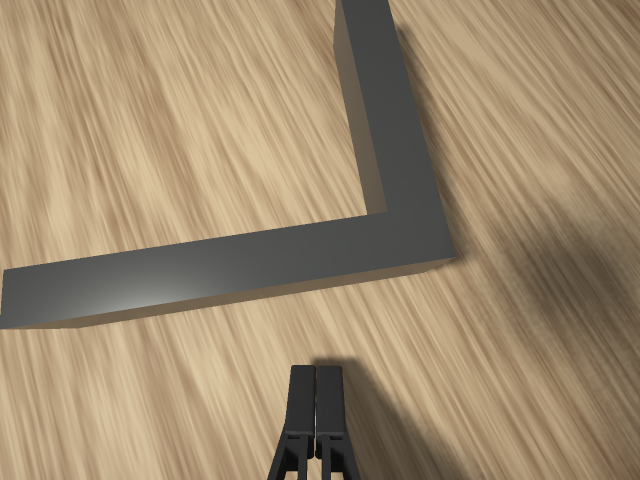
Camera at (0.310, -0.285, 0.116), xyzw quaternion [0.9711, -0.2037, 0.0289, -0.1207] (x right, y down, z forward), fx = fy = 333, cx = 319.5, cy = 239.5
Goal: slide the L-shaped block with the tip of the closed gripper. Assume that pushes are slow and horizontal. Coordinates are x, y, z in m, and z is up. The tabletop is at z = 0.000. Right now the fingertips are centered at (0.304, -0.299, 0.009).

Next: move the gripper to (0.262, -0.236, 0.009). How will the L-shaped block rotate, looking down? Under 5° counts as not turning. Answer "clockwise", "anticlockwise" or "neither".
clockwise
